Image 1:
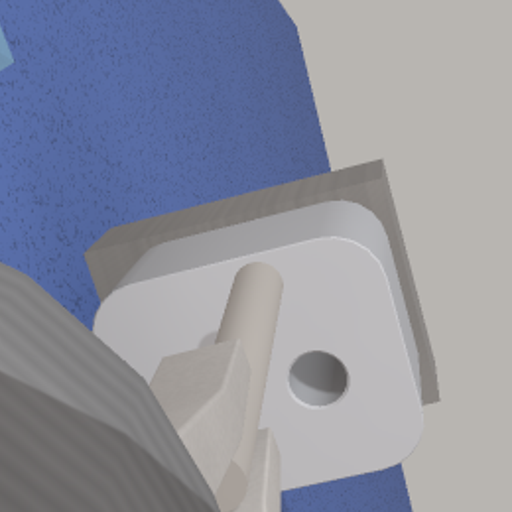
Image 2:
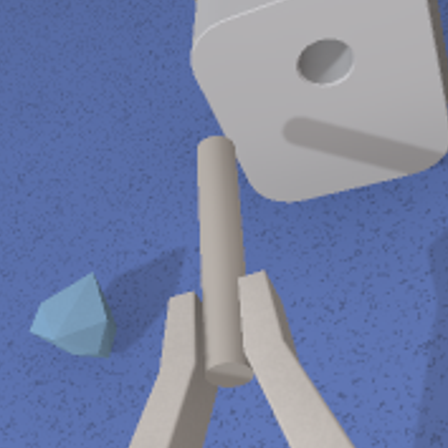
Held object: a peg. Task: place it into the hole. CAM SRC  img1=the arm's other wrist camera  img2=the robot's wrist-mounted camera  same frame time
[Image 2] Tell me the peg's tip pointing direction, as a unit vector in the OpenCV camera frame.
[0.01, -0.82, 0.57]

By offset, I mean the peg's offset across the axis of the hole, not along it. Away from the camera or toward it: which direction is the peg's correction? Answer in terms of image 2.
Toward the camera.

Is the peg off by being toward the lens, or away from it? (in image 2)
Away from the lens, 10.7 mm.

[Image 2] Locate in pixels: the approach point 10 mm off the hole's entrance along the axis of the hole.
[327, 94]

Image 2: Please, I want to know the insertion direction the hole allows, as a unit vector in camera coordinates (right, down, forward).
[0.10, -0.84, 0.53]

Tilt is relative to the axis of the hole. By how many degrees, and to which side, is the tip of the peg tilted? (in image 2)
5° to the left

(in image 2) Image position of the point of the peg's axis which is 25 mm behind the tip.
[221, 233]

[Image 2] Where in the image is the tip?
[216, 150]

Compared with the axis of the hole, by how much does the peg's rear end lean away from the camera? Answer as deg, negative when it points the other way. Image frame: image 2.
-2

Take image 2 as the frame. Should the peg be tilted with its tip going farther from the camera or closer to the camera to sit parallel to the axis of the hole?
closer

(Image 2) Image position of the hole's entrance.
[325, 64]

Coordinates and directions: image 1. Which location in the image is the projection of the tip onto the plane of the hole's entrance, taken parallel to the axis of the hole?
[268, 261]

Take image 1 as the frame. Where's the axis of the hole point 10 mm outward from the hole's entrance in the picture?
[313, 402]

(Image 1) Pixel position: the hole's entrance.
[317, 380]

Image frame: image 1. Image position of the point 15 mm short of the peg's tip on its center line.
[249, 322]

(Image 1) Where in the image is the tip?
[258, 284]

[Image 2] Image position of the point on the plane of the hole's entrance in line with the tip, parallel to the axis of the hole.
[219, 106]

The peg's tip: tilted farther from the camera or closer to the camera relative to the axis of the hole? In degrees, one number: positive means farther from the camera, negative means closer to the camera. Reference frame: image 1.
-5

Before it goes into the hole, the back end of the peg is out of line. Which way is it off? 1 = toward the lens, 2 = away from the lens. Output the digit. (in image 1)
2
